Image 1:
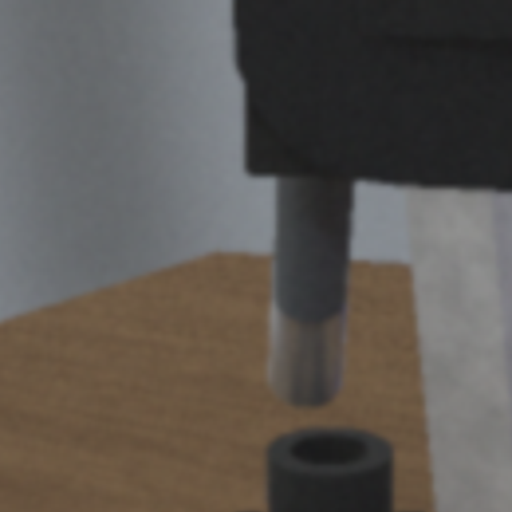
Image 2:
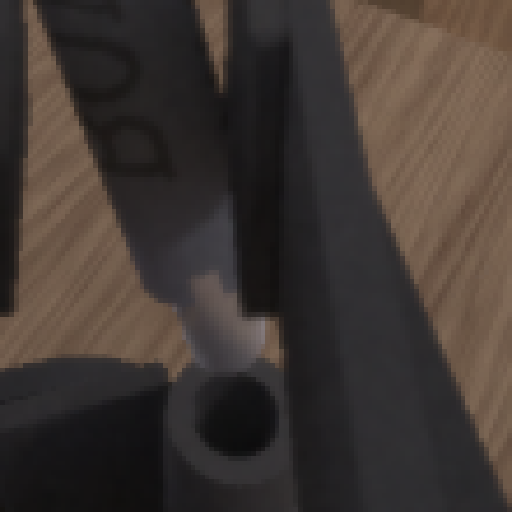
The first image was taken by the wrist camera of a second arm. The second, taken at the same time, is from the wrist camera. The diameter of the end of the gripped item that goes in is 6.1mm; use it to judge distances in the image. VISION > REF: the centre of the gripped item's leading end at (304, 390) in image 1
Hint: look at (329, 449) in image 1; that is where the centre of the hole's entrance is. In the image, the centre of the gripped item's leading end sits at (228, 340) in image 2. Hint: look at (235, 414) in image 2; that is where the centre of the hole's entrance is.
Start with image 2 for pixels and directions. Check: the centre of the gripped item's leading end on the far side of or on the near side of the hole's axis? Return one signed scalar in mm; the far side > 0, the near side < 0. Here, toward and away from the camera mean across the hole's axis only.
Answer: 1.9

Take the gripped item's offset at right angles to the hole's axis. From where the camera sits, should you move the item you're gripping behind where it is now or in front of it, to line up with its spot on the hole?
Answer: In front

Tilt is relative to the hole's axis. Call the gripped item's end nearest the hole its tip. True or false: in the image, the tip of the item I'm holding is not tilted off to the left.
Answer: True

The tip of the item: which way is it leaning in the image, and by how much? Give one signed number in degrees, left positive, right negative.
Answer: -13°

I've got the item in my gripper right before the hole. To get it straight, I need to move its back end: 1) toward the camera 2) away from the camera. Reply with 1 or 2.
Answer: 2

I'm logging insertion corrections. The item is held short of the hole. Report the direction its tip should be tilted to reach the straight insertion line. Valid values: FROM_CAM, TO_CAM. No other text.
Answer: TO_CAM
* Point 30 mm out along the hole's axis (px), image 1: (327, 84)
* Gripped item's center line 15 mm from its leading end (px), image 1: (313, 223)
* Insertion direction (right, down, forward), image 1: [0.01, 0.99, 0.12]
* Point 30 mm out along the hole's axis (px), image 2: (245, 101)
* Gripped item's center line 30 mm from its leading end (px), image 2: (136, 61)
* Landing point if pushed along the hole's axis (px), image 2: (227, 389)
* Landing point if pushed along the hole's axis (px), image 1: (305, 450)
